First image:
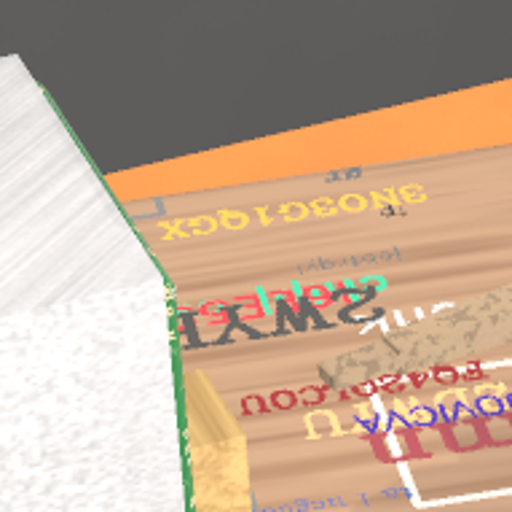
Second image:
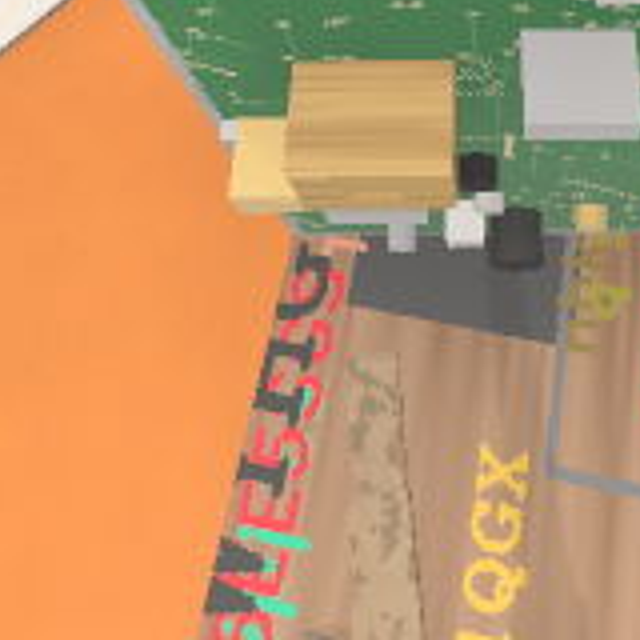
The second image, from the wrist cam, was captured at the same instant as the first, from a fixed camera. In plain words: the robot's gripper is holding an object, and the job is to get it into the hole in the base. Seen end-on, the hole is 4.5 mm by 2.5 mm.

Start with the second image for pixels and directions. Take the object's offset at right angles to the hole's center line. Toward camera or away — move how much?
5.2 mm away from the camera.
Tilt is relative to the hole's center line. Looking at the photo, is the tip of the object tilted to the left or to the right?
To the left.
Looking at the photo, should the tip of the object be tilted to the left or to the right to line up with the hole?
To the right.
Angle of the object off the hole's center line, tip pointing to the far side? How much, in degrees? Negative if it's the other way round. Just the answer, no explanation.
0.9
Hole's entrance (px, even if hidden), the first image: x=229, y=444
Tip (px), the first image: x=325, y=377
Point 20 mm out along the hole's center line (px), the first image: x=385, y=403
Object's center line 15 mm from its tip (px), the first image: x=435, y=339
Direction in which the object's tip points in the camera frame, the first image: [-0.91, 0.28, -0.31]
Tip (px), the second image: x=372, y=355
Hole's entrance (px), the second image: x=374, y=193
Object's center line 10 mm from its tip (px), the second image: x=382, y=514
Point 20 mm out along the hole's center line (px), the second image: x=361, y=468
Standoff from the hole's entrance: 13.0 mm
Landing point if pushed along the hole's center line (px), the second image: x=379, y=179
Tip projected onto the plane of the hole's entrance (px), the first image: x=223, y=404
